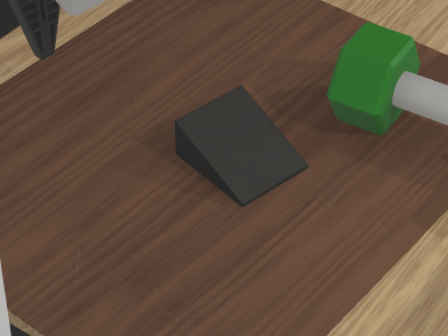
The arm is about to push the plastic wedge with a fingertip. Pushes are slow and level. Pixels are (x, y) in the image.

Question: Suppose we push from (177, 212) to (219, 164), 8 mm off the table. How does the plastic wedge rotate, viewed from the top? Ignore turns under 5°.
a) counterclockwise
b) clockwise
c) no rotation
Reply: c
